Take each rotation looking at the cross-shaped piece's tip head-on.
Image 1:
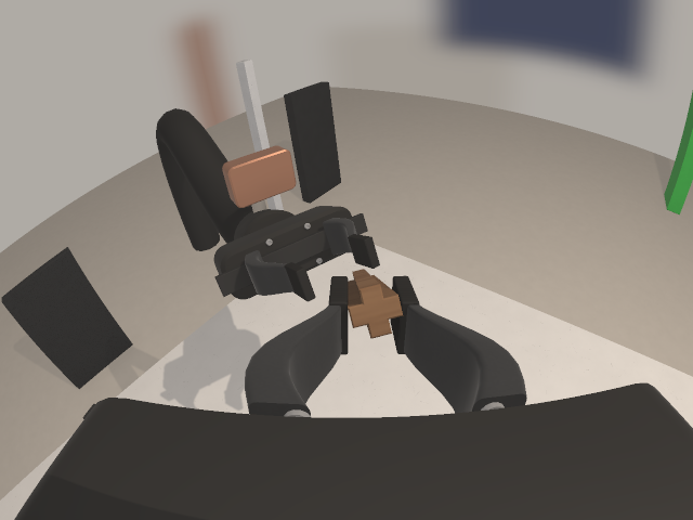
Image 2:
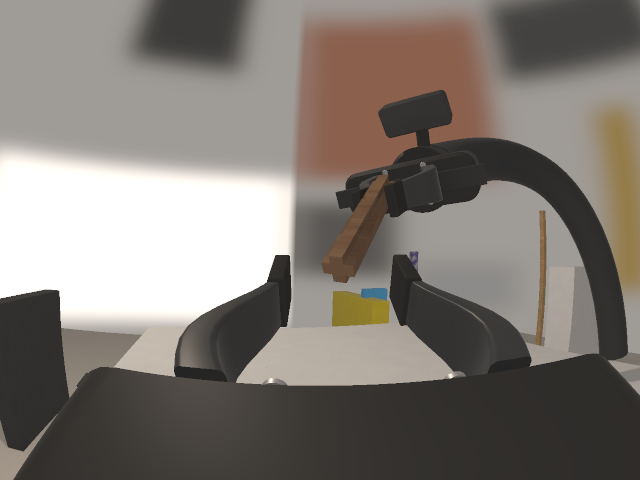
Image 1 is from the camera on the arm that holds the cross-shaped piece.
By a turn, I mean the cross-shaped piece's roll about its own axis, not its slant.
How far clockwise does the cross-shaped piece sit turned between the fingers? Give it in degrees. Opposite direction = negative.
14
